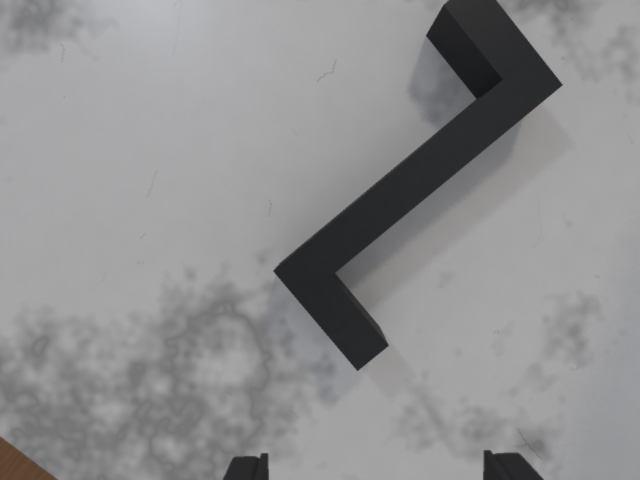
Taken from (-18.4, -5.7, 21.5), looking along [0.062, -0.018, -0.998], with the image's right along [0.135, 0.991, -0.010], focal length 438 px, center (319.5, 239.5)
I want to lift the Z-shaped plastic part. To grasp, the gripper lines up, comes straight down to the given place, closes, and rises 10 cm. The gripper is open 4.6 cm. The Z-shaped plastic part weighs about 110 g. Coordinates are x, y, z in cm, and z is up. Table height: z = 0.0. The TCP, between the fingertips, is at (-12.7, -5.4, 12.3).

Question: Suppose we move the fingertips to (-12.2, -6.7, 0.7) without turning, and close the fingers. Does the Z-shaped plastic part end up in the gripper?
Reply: No

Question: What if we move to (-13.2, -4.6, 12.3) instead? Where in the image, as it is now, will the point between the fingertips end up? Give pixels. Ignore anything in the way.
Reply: (406, 445)

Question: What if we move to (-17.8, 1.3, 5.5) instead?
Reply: (517, 201)
